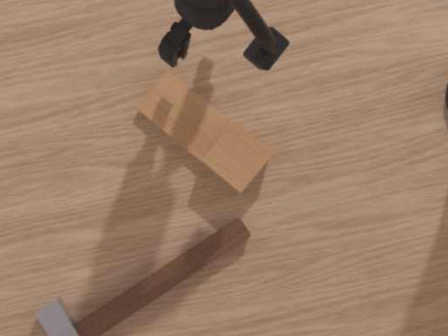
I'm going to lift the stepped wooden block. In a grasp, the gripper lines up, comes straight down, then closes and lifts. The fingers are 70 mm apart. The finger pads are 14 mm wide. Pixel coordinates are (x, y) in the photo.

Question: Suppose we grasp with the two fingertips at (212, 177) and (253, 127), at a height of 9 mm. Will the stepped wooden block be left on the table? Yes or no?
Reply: No
